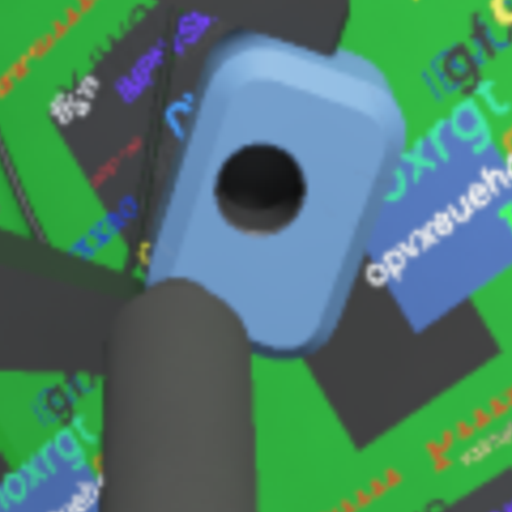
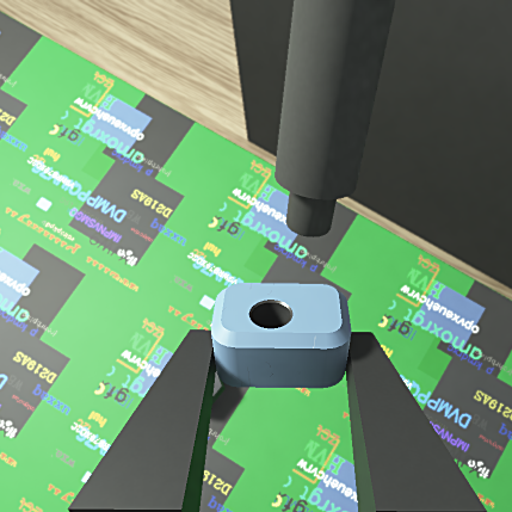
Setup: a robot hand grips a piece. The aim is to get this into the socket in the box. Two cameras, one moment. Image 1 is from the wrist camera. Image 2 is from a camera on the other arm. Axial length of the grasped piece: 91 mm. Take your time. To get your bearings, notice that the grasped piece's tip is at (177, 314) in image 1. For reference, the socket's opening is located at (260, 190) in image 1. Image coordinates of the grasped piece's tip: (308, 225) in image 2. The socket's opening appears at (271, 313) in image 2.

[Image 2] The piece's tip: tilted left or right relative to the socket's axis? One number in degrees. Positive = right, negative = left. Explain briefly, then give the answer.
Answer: Tip at (308, 225)
30 mm back along its center line: (341, 18)
If it were straight, that would be at (319, 17)
The difference has a component of 22.2 px right
At about 7.69 px/mm, that's 22.2 / 7.69 = 2.9 mm
Its tail end leans asin(2.9 / 30) = 6° that way, so its tip points left
Final answer: -6

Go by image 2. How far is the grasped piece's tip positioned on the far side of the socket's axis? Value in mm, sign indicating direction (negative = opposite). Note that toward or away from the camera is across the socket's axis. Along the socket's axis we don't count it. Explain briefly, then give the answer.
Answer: Image 2: tip at (308, 225), socket at (271, 313)
Image 1: tip at (177, 314), socket at (260, 190)
Let g be the gap along the axis, d the offset away from image 2's camera, and s the offset to the right in image 2
s ≈ 7.0 mm
In image 2 it looks 15.4 mm out along the axis: 0.75 g + 0.66 d - 0.03 s = 15.4
In image 1 it looks -9.5 mm across the axis (right is positive): 0.87 d - 0.49 s = -9.5
Solving: g = 27.0 mm, d = -7.0 mm
Final answer: -7.0

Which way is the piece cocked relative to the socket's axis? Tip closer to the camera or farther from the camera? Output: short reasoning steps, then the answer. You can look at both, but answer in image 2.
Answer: Tip at (308, 225)
30 mm back along its center line: (341, 18)
If it were straight, that would be at (319, 17)
The difference has a component of 1.8 px farther from the camera
At about 1.77 px/mm, that's 1.8 / 1.77 = 1.0 mm
Its tail end leans asin(1.0 / 30) = 2° that way, so its tip points closer to the camera
Final answer: Closer

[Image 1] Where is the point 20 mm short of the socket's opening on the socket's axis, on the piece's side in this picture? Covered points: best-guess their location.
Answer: (268, 248)

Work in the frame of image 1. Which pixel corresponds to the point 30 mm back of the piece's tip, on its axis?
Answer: (178, 476)

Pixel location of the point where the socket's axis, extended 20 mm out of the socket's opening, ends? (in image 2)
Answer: (270, 236)

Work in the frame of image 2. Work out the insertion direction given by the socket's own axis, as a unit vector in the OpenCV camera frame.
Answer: [-0.02, 0.69, 0.73]

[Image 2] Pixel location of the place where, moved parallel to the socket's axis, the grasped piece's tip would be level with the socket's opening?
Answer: (301, 335)

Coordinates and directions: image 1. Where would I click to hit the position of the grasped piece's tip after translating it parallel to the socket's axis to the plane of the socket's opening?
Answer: (177, 230)
